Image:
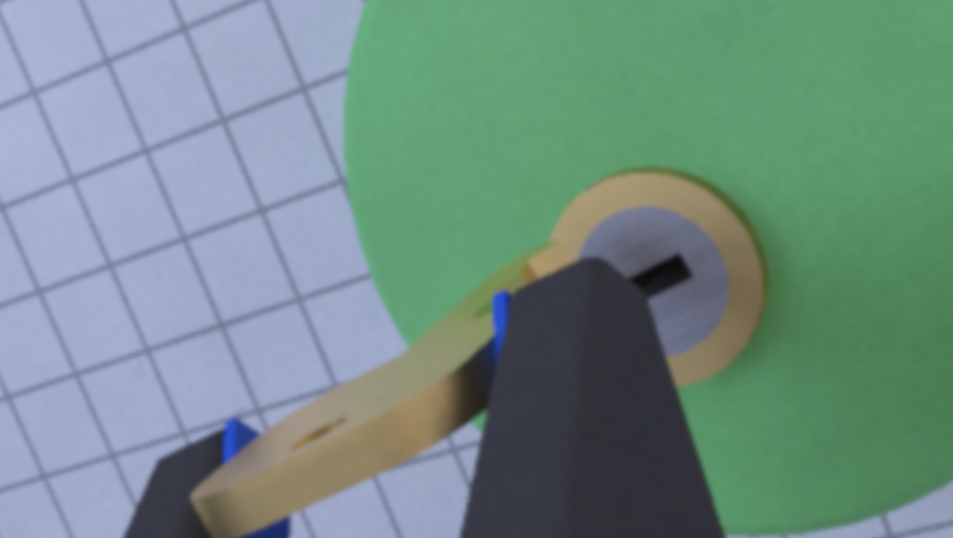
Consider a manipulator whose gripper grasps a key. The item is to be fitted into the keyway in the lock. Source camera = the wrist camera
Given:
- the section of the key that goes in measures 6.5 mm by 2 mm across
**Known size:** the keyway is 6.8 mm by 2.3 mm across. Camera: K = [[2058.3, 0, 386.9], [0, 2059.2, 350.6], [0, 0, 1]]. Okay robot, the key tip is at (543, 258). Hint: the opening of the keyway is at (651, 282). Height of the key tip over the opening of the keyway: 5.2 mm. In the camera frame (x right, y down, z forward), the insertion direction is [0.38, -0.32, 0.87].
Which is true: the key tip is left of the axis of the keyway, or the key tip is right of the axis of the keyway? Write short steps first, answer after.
Tip at (543, 258), keyway at (651, 282)
Gap along the axis ≈ 5.2 mm
Pushed straight in, it lands at (563, 240)
Its miss has a component of 89.2 px left
Scale that way ≈ 12.11 px/mm
Offset = 89.2 / 12.11 = 7.4 mm
=> Left
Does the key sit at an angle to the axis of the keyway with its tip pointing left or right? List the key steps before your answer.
Tip at (543, 258)
30 mm back along its center line: (411, 380)
If it were straight, that would be at (398, 388)
The difference has a component of 13.7 px right
At about 14.31 px/mm, that's 13.7 / 14.31 = 1.0 mm
Its back end leans asin(1.0 / 30) = 2° that way, so its tip points left
=> Left
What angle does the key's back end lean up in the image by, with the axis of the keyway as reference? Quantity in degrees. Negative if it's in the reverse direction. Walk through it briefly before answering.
Tip at (543, 258)
30 mm back along its center line: (411, 380)
If it were straight, that would be at (398, 388)
The difference has a component of 9.4 px up in the image
At about 14.23 px/mm, that's 9.4 / 14.23 = 0.7 mm
Its back end leans asin(0.7 / 30) = 1° that way, so its tip points down in the image
=> 1
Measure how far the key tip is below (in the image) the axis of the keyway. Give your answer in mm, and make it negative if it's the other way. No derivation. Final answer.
-2.6
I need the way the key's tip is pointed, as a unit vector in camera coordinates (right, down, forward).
[0.35, -0.31, 0.88]
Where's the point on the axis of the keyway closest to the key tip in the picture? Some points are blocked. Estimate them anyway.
(632, 302)
